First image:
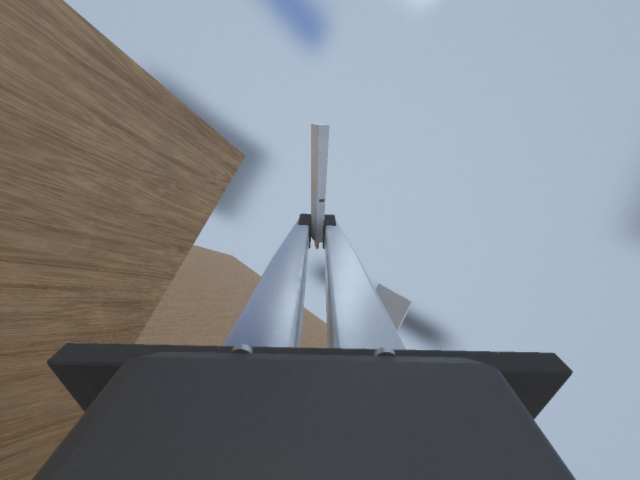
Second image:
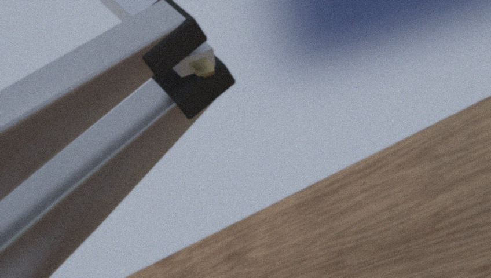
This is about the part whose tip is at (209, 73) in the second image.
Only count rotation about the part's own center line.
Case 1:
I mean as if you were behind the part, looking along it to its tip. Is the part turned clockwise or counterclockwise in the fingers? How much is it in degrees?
counterclockwise, 23°

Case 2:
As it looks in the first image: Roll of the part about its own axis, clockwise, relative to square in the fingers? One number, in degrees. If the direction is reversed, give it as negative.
-23

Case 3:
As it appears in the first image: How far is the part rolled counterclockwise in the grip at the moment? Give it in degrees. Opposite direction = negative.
23
